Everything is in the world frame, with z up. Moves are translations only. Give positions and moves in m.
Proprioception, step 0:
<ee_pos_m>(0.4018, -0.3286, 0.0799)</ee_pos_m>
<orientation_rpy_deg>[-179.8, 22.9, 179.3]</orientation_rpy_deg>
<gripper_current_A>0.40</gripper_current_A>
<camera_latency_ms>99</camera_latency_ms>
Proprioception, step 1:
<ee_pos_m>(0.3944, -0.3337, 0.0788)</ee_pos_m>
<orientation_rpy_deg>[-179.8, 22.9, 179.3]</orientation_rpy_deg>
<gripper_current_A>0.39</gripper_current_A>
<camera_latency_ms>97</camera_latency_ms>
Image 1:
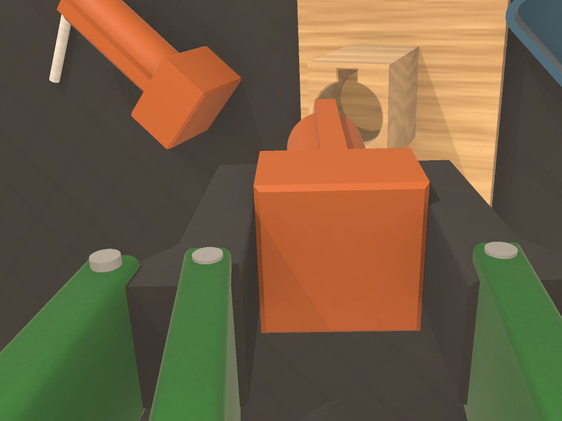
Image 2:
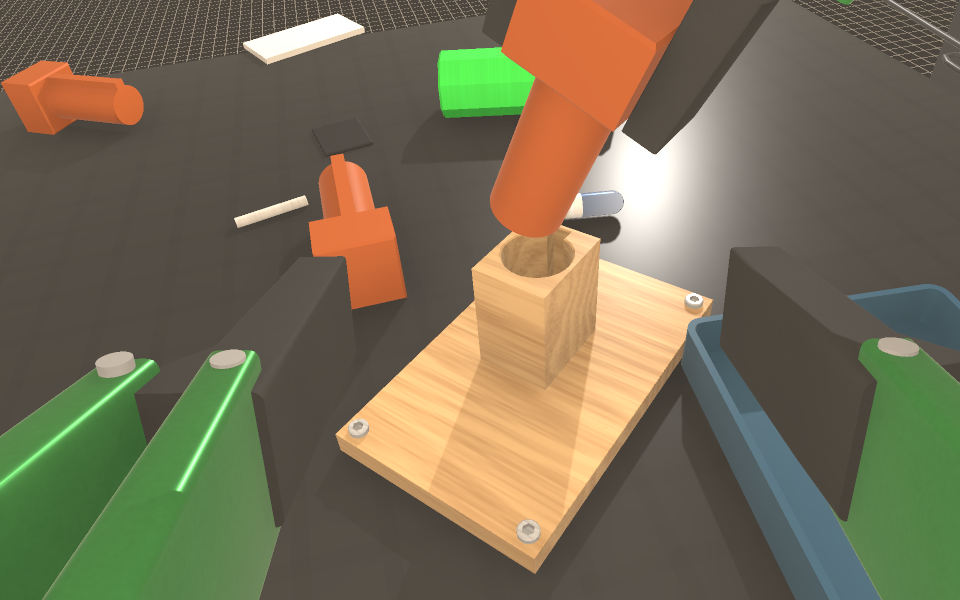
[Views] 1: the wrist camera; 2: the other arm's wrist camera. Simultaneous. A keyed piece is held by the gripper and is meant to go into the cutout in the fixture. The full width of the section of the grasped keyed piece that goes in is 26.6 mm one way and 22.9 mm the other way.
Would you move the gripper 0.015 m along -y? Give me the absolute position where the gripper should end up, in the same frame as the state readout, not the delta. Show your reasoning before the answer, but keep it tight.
Now at (0.3944, -0.3337, 0.0788)
Move by (0.0000, -0.0150, 0.0000)
x: 0.3944 + 0.0000 = 0.3944
y: -0.3337 - 0.0150 = -0.3487
z: 0.0788 + 0.0000 = 0.0788
Answer: (0.3944, -0.3487, 0.0788)

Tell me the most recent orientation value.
[-179.8, 22.9, 179.3]

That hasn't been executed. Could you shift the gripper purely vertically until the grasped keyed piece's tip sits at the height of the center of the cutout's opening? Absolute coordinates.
(0.3944, -0.3337, 0.0582)

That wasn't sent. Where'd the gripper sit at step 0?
(0.4018, -0.3286, 0.0799)
